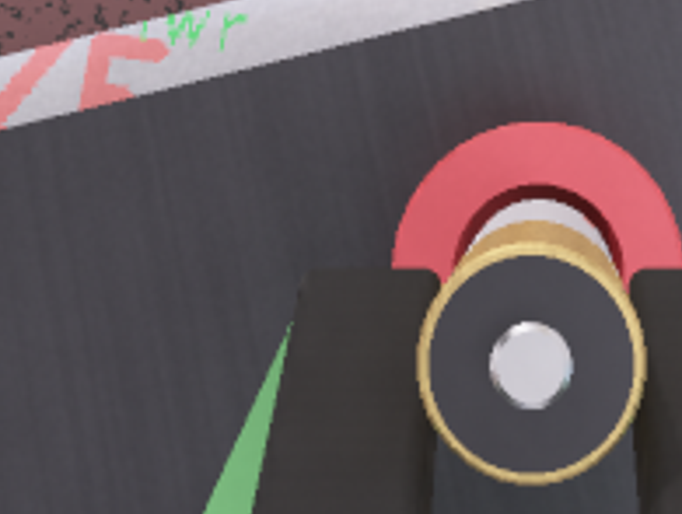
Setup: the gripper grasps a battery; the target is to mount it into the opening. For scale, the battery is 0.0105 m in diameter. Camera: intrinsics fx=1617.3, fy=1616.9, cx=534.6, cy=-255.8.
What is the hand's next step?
It's lined up and straight, so push it straight in.
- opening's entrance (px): [538, 272]
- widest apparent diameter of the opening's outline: 180 px
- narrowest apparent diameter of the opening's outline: 171 px
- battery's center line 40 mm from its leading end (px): [532, 350]
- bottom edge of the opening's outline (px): [538, 363]
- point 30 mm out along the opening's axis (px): [539, 318]
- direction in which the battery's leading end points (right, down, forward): [0.01, 0.23, 0.97]
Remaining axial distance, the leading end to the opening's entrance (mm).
Hard to tell from nearly end-on: probably 2 to 16 mm. A look from the side would settle it.
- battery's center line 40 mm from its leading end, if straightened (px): [541, 351]
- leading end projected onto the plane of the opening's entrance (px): [538, 265]
